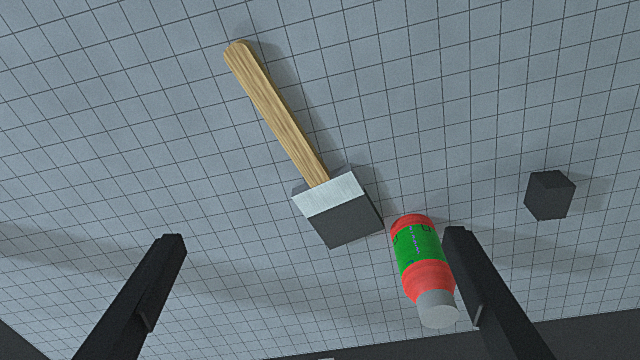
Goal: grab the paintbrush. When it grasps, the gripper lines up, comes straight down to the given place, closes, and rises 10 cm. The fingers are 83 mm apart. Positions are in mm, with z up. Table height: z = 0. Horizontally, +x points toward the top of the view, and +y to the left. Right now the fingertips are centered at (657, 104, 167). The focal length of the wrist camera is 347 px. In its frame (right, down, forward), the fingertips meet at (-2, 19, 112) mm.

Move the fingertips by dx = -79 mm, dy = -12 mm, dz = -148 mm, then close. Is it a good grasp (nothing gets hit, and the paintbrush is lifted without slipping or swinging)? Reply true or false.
false

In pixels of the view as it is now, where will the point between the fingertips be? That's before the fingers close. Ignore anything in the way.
(332, 183)

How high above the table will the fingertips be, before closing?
18 mm
